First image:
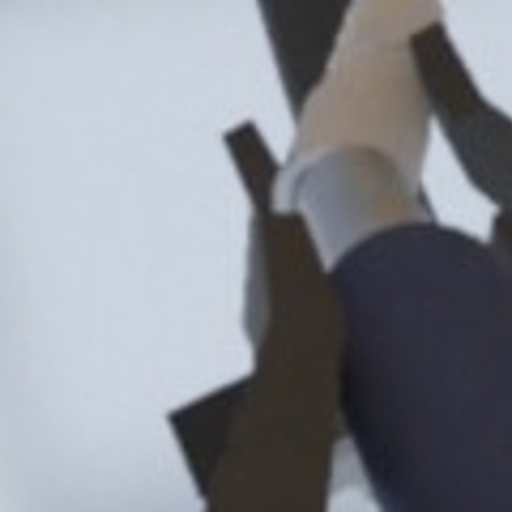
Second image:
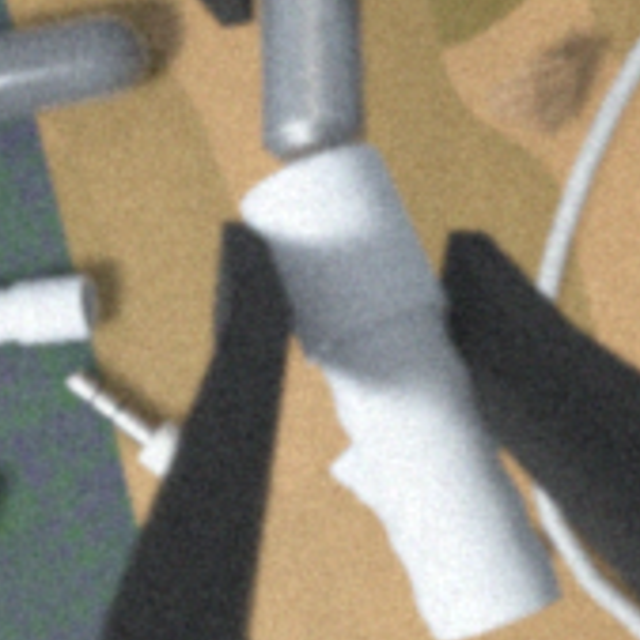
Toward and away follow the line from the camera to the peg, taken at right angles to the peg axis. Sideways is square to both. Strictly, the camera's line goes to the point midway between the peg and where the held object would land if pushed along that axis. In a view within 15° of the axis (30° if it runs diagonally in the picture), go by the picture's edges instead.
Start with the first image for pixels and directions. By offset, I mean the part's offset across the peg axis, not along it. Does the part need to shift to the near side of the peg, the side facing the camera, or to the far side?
near
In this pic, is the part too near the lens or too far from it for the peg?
Too far
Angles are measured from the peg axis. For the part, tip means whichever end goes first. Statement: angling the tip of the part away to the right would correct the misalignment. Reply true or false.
true
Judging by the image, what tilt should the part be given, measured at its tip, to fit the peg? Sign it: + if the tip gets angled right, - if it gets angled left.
21°
